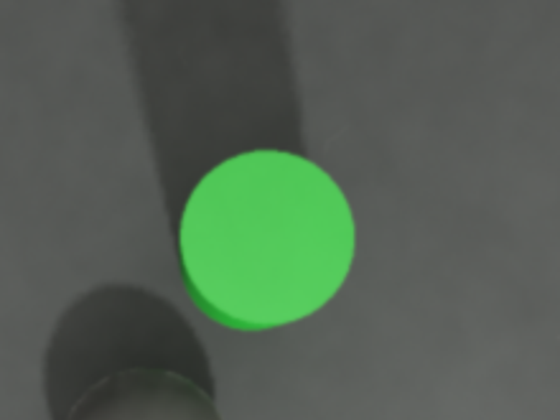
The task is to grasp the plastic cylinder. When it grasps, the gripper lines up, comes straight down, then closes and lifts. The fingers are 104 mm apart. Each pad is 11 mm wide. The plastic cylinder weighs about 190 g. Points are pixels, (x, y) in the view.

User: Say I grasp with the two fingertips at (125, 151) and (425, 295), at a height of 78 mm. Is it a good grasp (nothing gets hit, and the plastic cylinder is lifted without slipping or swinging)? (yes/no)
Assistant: yes
